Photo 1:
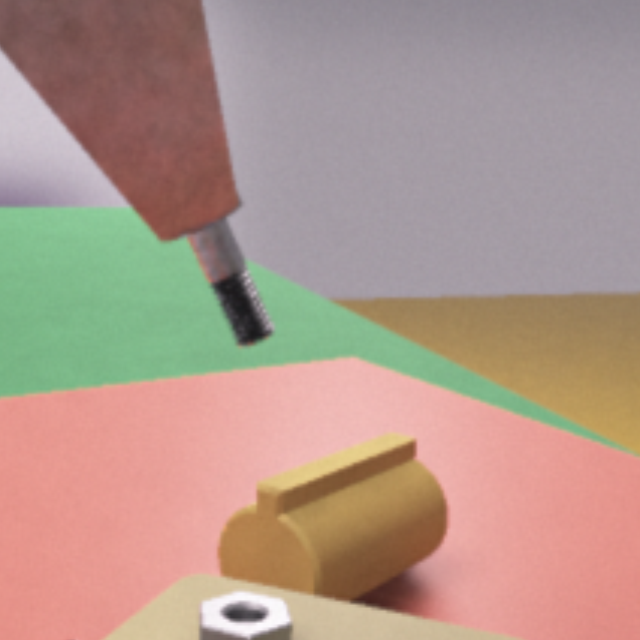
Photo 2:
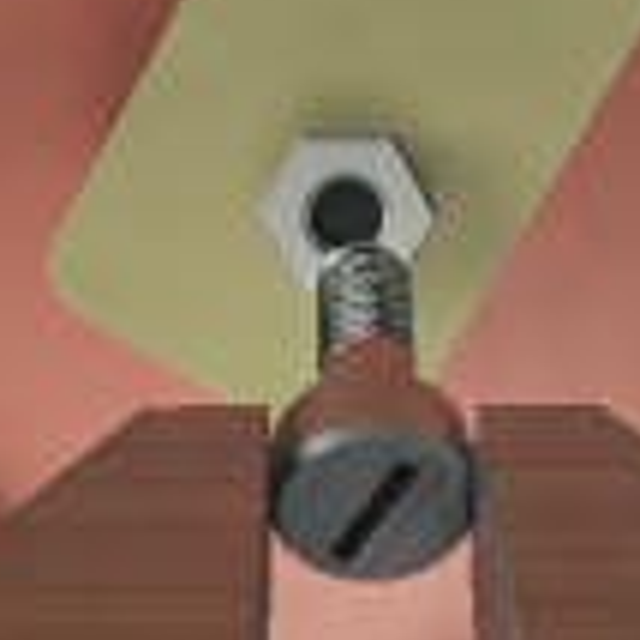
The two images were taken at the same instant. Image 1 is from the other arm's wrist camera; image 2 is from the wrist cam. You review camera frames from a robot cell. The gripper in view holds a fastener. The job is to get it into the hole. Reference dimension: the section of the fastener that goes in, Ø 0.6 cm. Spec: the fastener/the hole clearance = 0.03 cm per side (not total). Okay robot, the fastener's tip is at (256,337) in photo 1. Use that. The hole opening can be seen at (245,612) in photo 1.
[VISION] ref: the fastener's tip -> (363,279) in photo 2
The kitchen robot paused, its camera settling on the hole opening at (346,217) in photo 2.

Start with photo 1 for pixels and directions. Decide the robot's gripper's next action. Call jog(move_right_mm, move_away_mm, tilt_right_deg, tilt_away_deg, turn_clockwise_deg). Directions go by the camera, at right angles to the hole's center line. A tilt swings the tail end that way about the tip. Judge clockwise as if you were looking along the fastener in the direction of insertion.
jog(-0.9, 2.8, 25, 6, 0)
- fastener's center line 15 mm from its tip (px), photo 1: (211,237)
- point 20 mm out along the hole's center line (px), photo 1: (247,493)
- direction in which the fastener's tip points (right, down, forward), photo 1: [0.39, 0.80, 0.47]
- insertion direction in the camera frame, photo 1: [-0.04, 0.92, 0.39]
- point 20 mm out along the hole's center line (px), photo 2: (336,244)
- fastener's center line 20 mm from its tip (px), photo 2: (371,481)
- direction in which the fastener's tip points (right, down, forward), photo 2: [-0.01, -0.63, 0.78]
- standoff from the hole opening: 44 mm
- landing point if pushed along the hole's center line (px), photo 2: (379,211)
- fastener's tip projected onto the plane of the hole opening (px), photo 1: (250,620)
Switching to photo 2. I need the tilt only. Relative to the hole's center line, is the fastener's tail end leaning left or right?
right
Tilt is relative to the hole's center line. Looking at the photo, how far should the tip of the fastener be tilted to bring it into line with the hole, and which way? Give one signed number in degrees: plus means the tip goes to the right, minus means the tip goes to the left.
3°
